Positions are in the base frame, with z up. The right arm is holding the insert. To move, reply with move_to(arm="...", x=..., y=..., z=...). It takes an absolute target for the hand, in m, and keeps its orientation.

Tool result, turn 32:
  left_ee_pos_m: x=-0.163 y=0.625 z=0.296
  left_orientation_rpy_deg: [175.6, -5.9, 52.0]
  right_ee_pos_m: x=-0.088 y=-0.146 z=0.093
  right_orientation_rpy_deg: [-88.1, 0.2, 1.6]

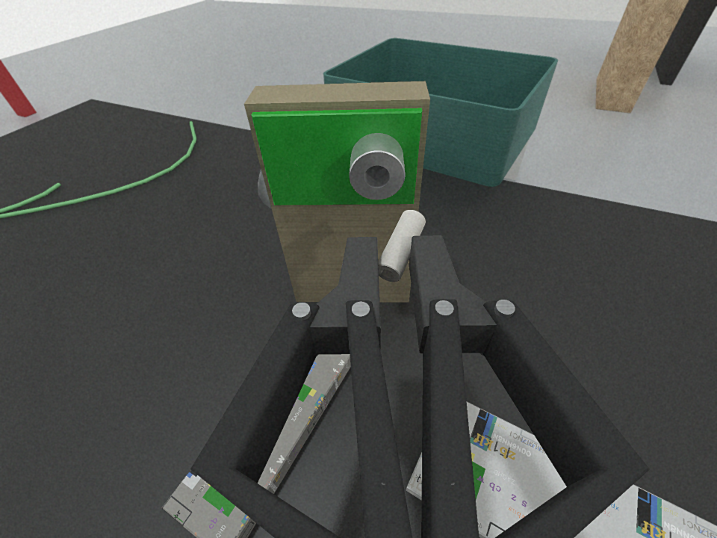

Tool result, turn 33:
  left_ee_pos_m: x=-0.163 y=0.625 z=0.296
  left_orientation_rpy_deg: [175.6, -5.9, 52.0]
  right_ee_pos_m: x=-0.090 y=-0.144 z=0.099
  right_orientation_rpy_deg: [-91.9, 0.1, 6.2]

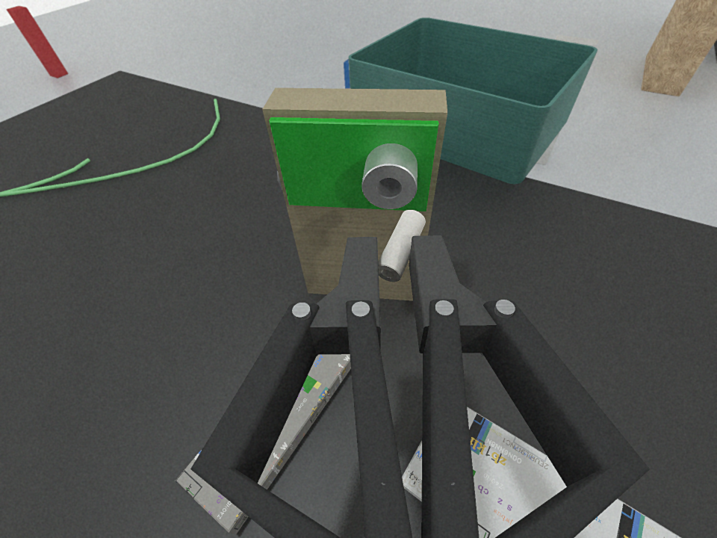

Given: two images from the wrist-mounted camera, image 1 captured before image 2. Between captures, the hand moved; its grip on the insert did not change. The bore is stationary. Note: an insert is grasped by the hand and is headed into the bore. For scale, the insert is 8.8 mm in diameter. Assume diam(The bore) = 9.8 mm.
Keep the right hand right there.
move_to(arm="right", x=-0.090, y=-0.144, z=0.099)

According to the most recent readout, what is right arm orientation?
[-91.9, 0.1, 6.2]

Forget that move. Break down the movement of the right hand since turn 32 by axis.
x=-0.002 y=0.002 z=0.006
